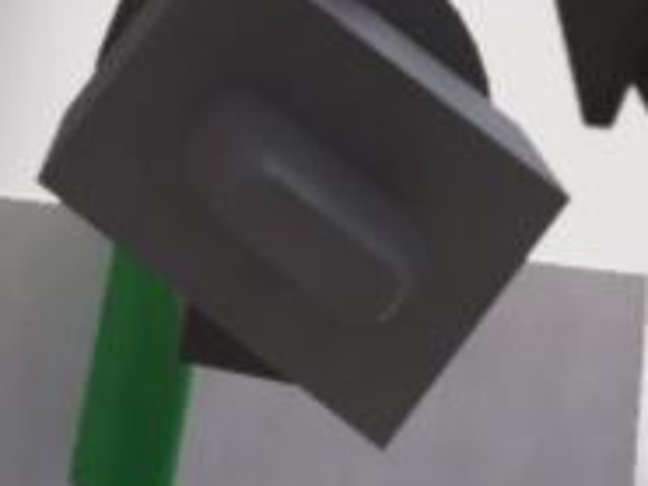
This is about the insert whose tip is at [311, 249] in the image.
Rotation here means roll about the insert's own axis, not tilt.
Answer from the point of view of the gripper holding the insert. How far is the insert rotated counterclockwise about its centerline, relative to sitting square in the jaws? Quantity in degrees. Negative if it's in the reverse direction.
26
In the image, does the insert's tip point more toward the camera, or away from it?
Toward
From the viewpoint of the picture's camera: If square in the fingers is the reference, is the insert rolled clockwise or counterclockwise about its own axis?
Clockwise
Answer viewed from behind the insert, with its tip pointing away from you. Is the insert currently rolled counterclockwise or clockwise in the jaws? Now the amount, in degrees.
26 deg counterclockwise
